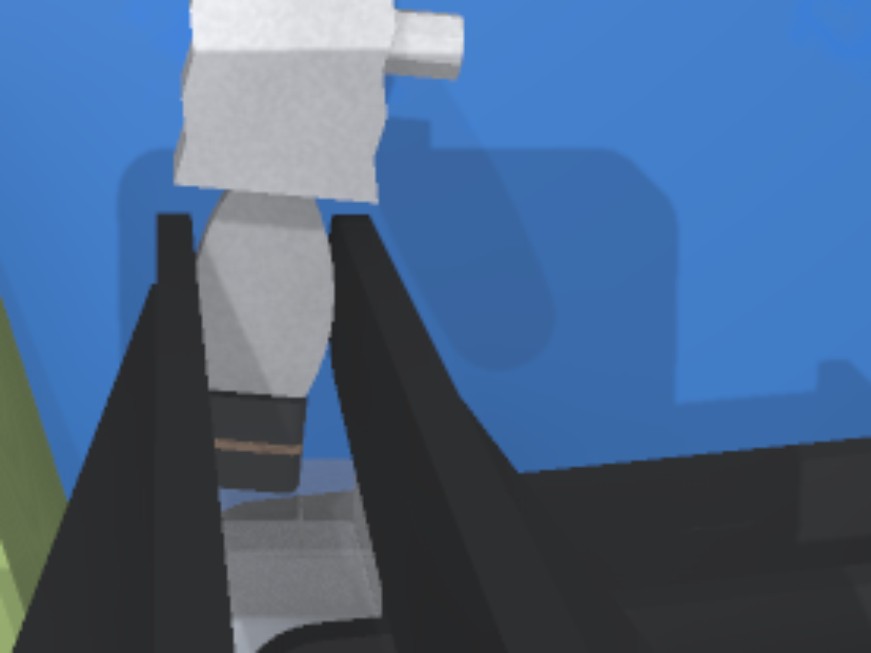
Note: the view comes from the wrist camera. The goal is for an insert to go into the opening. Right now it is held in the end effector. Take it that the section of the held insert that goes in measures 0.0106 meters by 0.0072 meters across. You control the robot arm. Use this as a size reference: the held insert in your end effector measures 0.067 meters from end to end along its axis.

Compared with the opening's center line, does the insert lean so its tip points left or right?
left
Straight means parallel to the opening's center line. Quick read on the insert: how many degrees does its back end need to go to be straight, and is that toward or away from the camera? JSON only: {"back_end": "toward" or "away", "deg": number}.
{"back_end": "toward", "deg": 5}
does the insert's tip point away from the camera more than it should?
no
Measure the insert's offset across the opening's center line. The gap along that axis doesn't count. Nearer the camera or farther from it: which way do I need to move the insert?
Farther from it.
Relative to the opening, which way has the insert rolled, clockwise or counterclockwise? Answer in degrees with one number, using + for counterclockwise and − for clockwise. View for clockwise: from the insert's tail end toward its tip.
-2
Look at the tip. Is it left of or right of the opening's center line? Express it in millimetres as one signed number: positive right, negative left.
-0.5
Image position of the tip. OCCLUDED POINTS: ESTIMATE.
[243, 477]
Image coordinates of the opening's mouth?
[248, 502]
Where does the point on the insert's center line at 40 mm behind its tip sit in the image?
[282, 76]
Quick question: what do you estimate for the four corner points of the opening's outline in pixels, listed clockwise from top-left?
[194, 485], [297, 485], [304, 518], [197, 519]
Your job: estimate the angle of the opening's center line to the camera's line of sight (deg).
64°
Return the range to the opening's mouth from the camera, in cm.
20.1 cm
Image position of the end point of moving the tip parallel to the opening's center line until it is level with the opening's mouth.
[243, 535]
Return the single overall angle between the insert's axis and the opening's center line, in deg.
7°
